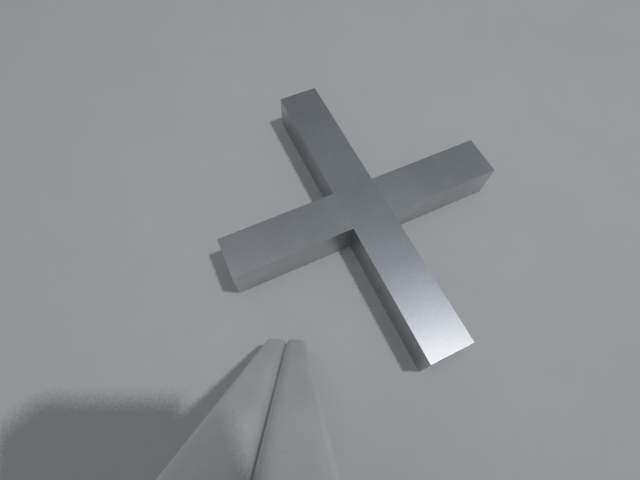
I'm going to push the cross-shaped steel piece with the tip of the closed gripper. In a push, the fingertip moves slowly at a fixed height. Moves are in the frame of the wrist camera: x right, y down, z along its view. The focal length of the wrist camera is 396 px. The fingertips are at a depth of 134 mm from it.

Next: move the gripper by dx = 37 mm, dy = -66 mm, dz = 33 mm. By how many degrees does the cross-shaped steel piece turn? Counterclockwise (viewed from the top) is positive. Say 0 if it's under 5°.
0
